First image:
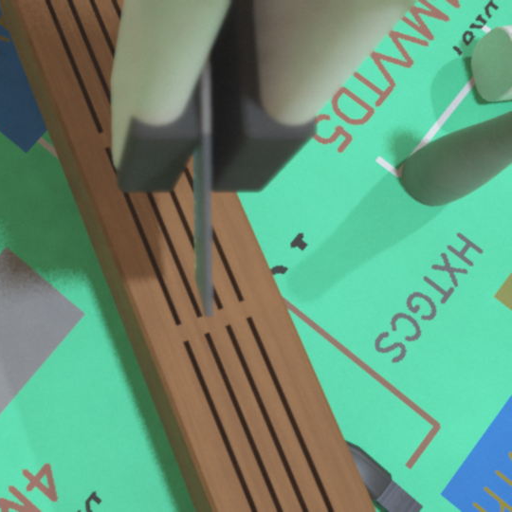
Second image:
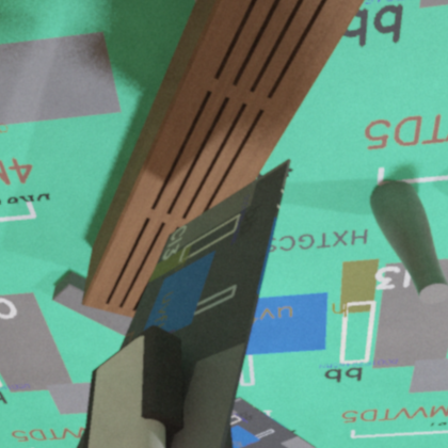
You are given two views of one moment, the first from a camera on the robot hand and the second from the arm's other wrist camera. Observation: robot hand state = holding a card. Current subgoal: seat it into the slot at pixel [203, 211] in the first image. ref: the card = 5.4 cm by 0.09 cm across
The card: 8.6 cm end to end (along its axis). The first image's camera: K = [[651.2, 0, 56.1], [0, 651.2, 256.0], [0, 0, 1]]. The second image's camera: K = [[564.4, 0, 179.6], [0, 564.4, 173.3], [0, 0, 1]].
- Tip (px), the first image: (195, 169)
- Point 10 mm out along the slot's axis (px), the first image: (211, 202)
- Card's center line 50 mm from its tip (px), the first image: (199, 135)
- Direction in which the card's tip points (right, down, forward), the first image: [0.19, -0.02, 0.98]
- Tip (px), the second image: (224, 200)
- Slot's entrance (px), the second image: (228, 170)
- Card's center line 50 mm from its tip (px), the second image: (179, 329)
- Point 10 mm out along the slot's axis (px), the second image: (229, 188)
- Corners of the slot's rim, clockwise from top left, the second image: (259, 110), (263, 112), (201, 222), (197, 221)
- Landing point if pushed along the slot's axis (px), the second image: (220, 152)
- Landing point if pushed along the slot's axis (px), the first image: (176, 197)

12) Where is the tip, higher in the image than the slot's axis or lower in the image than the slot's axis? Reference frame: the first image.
Higher

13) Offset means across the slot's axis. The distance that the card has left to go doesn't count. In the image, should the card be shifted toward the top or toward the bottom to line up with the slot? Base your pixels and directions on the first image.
Toward the bottom

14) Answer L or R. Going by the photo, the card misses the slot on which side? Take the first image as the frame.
L

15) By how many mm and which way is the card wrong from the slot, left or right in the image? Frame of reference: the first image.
7.6 mm left

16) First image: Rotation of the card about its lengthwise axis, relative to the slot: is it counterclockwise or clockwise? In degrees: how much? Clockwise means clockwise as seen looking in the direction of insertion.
Clockwise, 20°

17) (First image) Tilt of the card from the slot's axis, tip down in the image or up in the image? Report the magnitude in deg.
Up, 11°

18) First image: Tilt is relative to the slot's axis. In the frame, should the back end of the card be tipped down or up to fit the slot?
up

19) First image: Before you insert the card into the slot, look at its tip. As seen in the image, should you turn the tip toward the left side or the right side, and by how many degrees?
The left side, 11 degrees
